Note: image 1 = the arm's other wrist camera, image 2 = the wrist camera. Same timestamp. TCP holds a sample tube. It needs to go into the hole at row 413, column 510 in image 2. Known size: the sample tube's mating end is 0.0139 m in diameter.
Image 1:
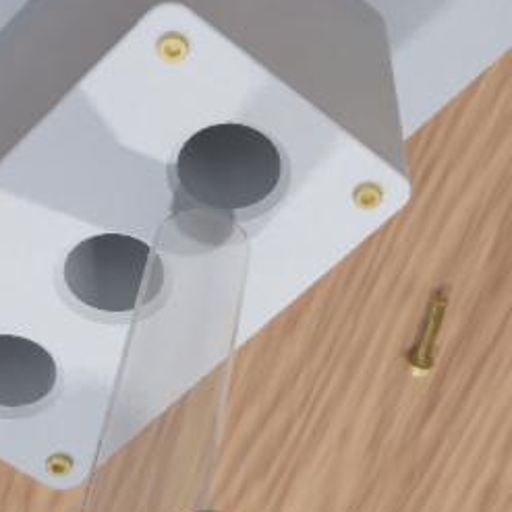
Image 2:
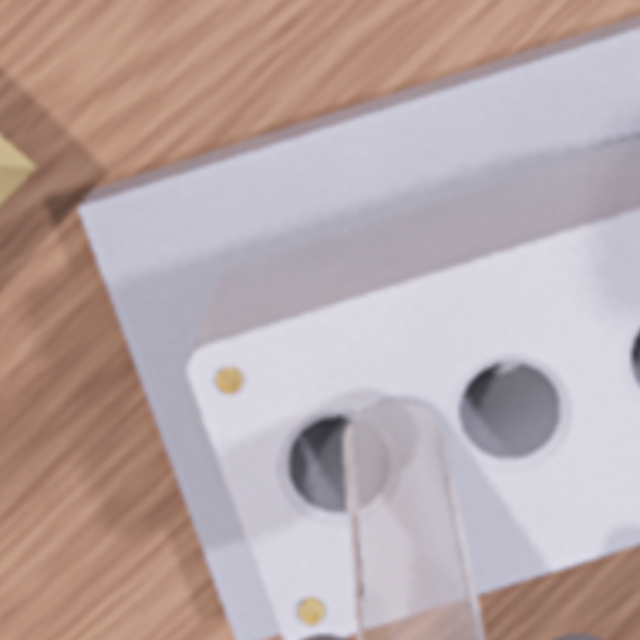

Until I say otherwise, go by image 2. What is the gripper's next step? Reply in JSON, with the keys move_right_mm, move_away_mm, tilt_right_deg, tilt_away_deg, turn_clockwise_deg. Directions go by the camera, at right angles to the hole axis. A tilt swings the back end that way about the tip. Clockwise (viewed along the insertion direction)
{"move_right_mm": 16.6, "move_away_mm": 0.0, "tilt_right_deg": -2, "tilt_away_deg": -7, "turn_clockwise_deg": 0}
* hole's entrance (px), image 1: [113, 279]
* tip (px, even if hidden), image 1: [202, 246]
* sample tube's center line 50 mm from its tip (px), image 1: [150, 477]
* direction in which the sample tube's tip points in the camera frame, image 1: [0.03, -0.55, 0.84]
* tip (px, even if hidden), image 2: [393, 442]
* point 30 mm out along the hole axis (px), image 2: [528, 491]
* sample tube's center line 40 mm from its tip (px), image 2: [415, 598]
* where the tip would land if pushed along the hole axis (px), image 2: [393, 429]
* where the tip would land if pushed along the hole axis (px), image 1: [203, 223]

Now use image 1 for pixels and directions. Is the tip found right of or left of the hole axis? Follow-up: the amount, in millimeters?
right, 12.4 mm

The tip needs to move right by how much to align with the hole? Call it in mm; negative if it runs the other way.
-12.4

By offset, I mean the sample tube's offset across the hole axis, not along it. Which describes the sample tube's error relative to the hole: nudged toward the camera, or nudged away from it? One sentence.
It's nudged toward the camera.

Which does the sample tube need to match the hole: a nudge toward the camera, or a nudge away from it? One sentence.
It needs a nudge away from the camera.
